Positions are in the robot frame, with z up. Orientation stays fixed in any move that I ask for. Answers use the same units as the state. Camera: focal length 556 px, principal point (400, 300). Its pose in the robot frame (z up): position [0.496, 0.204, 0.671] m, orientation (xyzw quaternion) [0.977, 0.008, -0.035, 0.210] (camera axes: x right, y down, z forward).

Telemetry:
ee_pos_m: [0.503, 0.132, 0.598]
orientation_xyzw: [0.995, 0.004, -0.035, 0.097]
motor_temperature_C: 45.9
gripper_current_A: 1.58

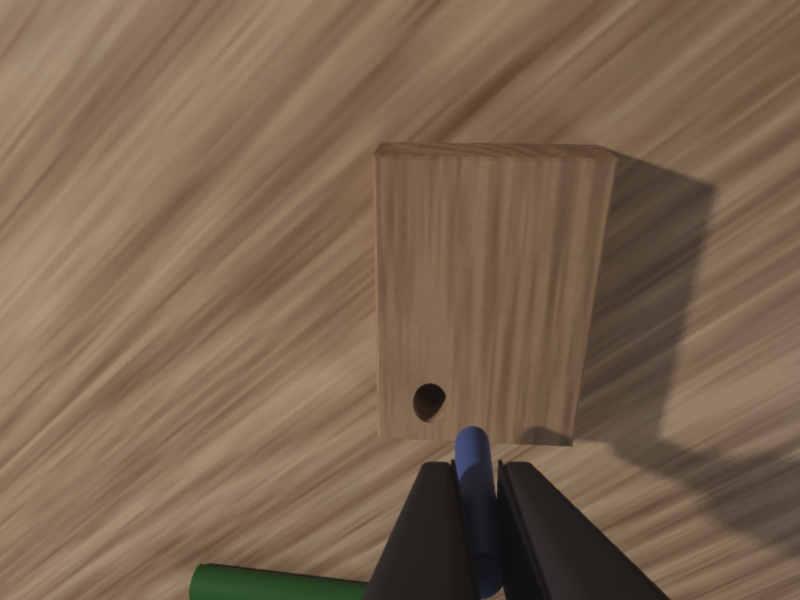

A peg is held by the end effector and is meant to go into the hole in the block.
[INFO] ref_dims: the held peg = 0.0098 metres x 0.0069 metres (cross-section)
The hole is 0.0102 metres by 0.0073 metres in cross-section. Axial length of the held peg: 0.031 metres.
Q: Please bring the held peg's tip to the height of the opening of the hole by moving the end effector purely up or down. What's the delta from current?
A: [0.000, 0.000, -0.009]
